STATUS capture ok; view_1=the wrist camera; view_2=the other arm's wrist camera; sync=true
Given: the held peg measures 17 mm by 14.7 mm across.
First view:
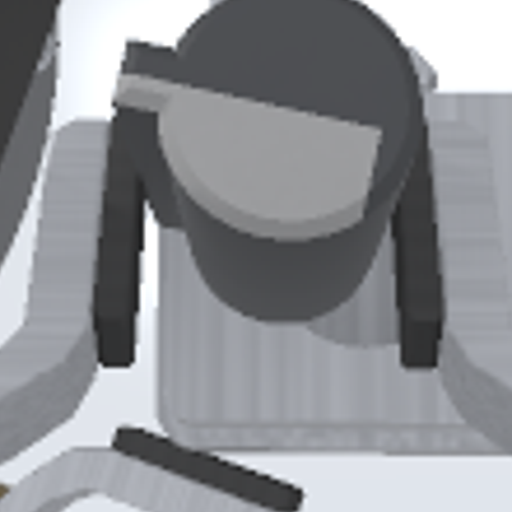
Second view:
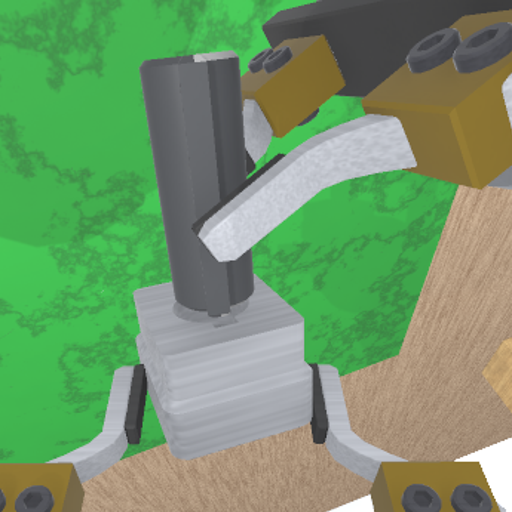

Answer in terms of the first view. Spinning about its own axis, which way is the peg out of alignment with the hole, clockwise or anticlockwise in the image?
It's out clockwise.
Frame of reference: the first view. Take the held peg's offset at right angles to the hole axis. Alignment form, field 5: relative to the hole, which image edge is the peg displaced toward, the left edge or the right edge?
Left edge
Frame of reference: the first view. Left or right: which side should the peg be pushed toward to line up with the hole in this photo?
right
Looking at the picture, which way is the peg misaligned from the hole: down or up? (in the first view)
Up
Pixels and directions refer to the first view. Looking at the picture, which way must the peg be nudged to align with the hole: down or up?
Down
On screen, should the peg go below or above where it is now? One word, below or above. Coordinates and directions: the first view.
below
